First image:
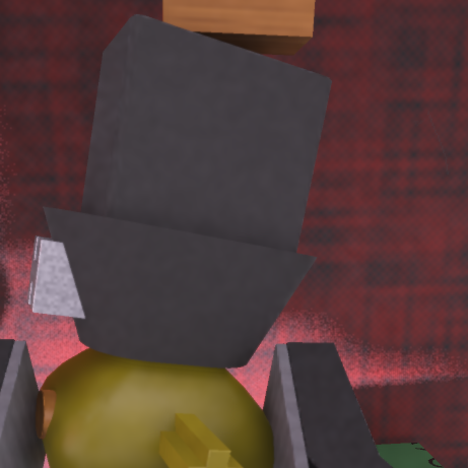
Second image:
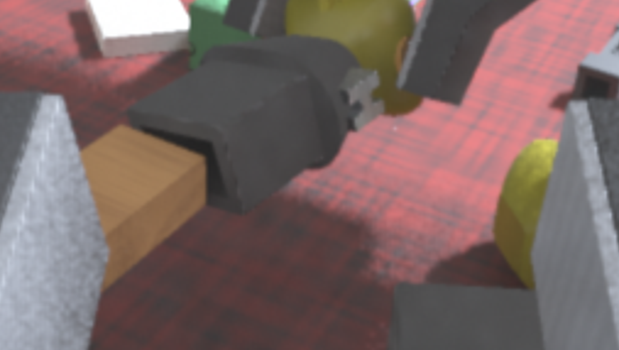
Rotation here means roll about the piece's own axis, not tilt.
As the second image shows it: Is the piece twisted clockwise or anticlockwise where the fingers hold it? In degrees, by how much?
anticlockwise, 18 degrees
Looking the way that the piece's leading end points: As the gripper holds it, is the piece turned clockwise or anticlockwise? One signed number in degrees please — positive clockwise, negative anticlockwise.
18
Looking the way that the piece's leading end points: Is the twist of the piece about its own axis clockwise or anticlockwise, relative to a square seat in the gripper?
clockwise
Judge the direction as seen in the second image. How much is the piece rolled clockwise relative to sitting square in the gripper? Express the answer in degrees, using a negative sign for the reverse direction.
-18
